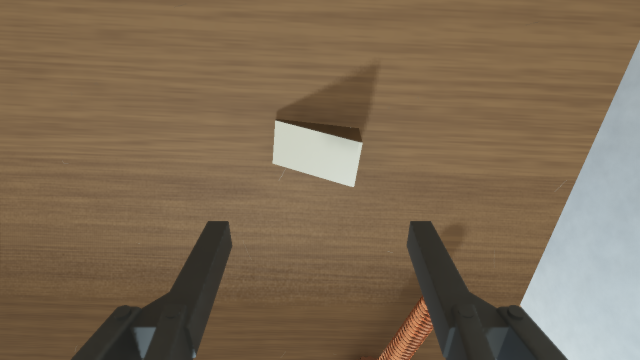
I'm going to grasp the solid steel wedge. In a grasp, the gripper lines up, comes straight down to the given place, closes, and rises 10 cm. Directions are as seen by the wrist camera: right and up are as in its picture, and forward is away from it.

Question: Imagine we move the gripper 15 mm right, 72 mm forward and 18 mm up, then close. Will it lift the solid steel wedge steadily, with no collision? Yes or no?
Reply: No
